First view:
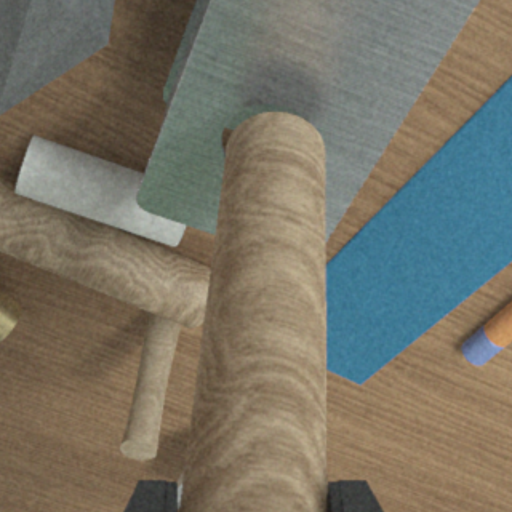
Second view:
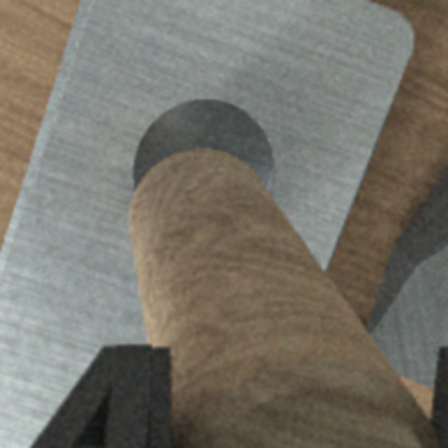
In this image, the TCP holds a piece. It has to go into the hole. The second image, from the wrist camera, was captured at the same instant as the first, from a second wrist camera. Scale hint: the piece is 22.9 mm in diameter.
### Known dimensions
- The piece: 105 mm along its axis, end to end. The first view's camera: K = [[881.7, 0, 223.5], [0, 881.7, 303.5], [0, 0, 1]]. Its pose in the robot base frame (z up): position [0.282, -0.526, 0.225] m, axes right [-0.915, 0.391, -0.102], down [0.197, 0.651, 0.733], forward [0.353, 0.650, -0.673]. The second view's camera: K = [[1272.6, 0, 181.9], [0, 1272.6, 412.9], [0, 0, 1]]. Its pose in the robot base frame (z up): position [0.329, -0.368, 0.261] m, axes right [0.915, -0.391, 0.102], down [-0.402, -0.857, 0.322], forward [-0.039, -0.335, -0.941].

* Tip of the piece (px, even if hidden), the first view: (275, 150)
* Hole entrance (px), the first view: (269, 144)
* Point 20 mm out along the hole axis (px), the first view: (263, 198)
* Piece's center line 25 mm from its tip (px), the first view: (271, 218)
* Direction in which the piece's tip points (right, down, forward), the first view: [0.08, -0.71, 0.70]
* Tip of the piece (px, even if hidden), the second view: (199, 218)
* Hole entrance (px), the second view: (204, 172)
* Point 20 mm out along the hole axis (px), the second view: (220, 191)
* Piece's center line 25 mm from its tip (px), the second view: (215, 257)
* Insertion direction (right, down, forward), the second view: [-0.10, -0.32, 0.94]
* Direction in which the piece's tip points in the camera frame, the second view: [-0.08, -0.36, 0.93]
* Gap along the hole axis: 10 mm
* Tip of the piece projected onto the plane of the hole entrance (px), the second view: (192, 208)
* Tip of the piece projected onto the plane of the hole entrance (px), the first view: (278, 125)
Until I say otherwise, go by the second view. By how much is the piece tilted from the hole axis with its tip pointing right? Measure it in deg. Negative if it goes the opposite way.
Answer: 1.4
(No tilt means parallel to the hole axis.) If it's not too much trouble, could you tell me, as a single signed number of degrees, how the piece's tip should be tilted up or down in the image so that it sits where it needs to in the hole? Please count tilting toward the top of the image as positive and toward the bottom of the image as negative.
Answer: -2.4°
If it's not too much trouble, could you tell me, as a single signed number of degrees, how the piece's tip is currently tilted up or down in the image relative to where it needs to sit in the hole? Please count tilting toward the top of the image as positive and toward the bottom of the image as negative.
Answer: +2.4°
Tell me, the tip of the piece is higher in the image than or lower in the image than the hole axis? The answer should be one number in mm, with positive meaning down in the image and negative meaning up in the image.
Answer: 6
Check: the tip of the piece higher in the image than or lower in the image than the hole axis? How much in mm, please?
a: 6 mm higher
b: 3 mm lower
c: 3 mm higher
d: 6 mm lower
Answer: d
